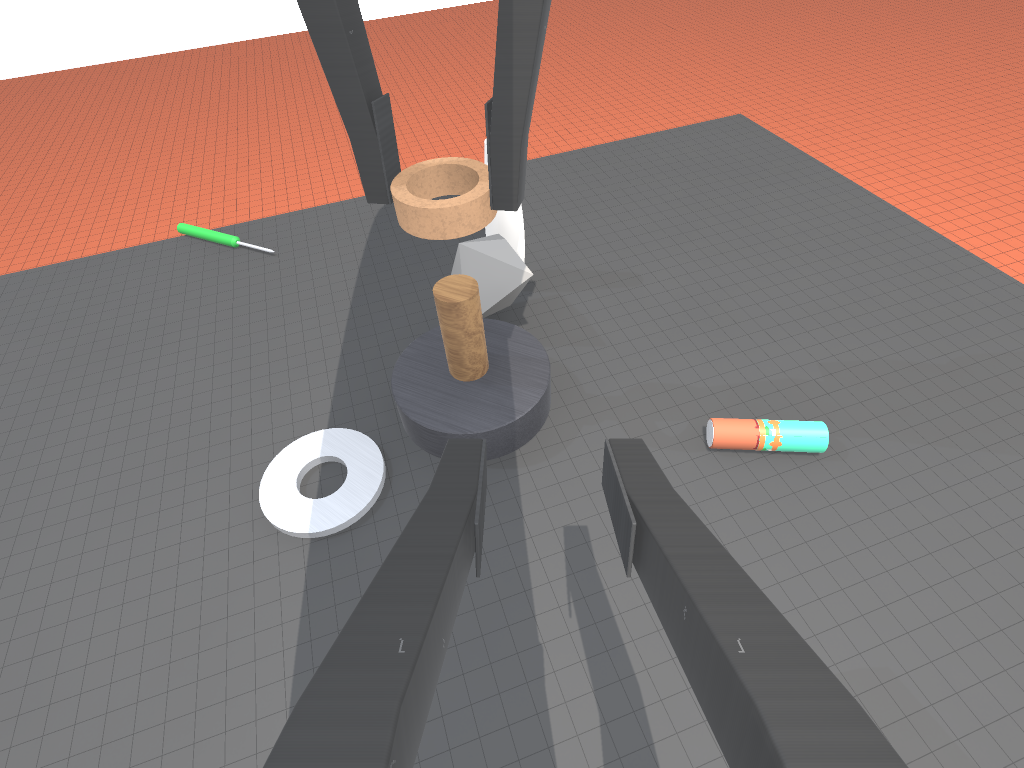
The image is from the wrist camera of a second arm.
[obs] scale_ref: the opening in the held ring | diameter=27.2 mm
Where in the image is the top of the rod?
(455, 288)
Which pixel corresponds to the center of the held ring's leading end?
(447, 212)
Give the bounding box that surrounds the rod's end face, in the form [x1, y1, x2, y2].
[432, 274, 478, 302]
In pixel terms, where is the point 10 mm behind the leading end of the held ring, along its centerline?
(443, 188)
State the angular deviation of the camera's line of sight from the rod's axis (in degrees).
53°
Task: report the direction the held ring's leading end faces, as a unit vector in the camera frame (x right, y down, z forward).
[0.06, 0.68, 0.73]
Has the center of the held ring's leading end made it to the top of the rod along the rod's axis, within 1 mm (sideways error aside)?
no
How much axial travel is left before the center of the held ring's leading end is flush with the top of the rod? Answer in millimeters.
35.5 mm
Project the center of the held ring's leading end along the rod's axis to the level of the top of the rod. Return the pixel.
(459, 286)
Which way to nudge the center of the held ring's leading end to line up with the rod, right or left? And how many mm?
left, 1.9 mm
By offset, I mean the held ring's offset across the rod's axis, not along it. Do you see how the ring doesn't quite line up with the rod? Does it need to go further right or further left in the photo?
It needs to go further left.
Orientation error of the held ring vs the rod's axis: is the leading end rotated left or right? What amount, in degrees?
0°
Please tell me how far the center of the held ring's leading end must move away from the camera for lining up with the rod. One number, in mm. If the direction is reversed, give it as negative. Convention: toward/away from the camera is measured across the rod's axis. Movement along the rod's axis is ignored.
-0.6
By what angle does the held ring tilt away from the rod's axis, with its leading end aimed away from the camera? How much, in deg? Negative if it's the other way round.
0
